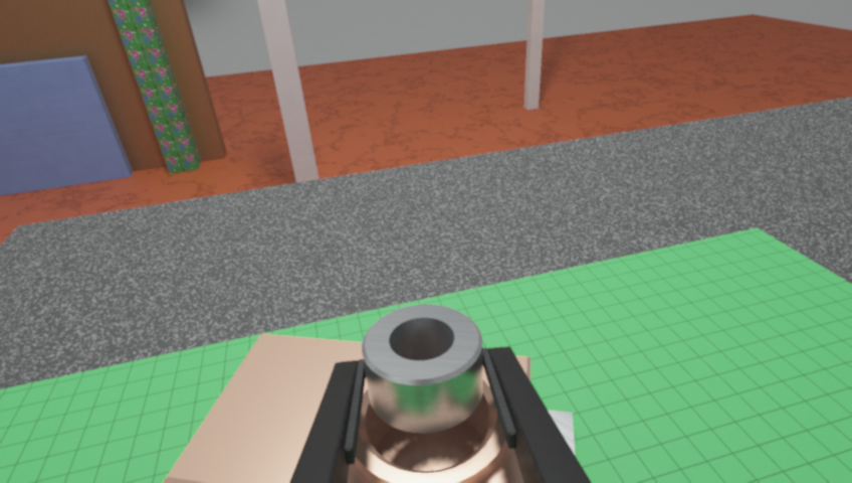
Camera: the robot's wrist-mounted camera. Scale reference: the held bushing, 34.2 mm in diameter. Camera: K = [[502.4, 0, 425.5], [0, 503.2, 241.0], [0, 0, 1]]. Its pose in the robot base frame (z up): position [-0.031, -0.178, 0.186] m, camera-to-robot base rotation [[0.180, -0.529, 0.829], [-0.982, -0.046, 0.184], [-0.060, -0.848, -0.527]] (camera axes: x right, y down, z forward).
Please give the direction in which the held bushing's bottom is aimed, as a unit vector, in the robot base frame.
[-0.05, -0.01, -1.00]

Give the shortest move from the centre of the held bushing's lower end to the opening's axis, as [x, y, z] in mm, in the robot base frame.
[-4.4, -0.9, 0.0]

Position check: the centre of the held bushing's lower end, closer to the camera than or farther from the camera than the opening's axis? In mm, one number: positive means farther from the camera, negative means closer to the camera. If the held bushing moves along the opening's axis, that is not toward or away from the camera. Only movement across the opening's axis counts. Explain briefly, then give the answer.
Bottom at [425, 386], opening at [426, 409]
Gap along the axis ≈ 4.8 mm
Pushed straight in, it lands at [426, 397]
Its miss has a component of 11.8 px farther from the camera
Scale that way ≈ 2.66 px/mm
Offset = 11.8 / 2.66 = 4.4 mm
Answer: 4.4

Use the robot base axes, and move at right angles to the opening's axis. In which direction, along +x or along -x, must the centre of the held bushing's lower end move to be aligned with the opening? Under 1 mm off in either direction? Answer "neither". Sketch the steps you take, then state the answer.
Move right ≈ -0.2 mm, along [0.25, -0.97, 0.00]
Move farther from the camera ≈ -4.5 mm, along [0.97, 0.25, 0.00]
x: -0.2 × 0.25 + -4.5 × 0.97 = -4.4 mm
Answer: -x

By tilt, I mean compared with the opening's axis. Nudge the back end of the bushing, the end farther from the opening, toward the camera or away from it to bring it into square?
Toward the camera

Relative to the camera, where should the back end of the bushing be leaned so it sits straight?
Toward the camera

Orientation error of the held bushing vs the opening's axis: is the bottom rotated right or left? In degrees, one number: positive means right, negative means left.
0

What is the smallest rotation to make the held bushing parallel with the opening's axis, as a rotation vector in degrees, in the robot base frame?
[1, -3, 0]

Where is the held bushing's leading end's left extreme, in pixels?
[368, 391]

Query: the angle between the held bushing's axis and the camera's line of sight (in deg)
45

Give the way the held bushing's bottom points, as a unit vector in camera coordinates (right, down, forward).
[0.06, 0.87, 0.49]

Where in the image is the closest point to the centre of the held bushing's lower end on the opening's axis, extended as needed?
[425, 398]
